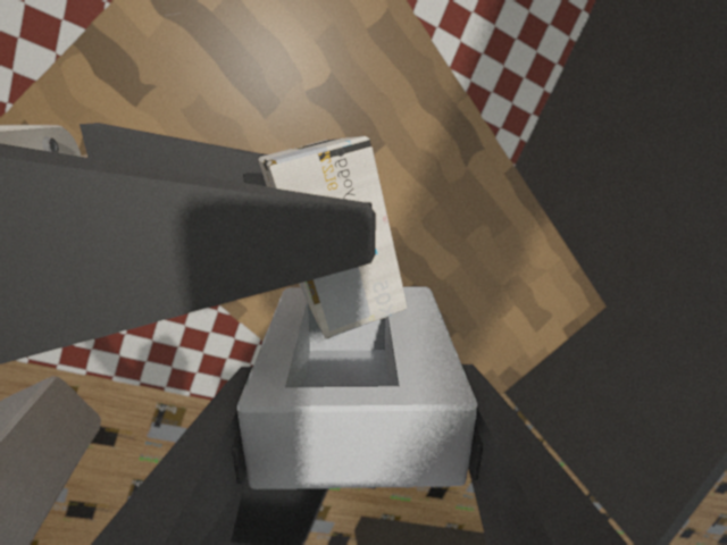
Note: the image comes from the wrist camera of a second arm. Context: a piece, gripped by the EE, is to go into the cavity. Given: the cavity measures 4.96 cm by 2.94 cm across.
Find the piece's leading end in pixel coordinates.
x=345, y=296
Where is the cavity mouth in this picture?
x=345, y=335
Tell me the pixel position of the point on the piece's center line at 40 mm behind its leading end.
x=309, y=167
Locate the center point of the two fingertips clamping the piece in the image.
x=357, y=204
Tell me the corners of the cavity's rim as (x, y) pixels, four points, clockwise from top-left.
x=307, y=299, x=386, y=299, x=399, y=386, x=284, y=387
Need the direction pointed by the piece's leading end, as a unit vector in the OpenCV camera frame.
[0.23, 0.90, 0.36]
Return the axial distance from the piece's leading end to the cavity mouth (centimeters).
1.2 cm
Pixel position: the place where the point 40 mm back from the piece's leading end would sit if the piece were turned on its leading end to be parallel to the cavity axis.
x=343, y=163
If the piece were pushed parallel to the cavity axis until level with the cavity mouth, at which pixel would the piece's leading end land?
x=346, y=330
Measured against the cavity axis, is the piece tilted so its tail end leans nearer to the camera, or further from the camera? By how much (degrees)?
Further, 1°
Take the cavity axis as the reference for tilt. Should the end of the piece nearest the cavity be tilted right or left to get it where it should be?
left
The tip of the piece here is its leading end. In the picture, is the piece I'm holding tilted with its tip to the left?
No
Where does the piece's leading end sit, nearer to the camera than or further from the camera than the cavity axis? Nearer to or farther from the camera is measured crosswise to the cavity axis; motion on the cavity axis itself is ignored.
Further
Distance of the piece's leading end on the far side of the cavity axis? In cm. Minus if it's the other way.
0.3
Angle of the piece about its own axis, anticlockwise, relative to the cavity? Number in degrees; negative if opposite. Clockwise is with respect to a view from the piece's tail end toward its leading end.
17
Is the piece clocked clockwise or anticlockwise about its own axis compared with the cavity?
Anticlockwise
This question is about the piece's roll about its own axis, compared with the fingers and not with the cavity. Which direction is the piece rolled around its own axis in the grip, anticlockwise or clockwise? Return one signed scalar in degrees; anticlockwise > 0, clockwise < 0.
10
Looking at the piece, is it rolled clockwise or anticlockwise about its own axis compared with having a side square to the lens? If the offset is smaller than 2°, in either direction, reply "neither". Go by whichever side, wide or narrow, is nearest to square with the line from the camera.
Anticlockwise
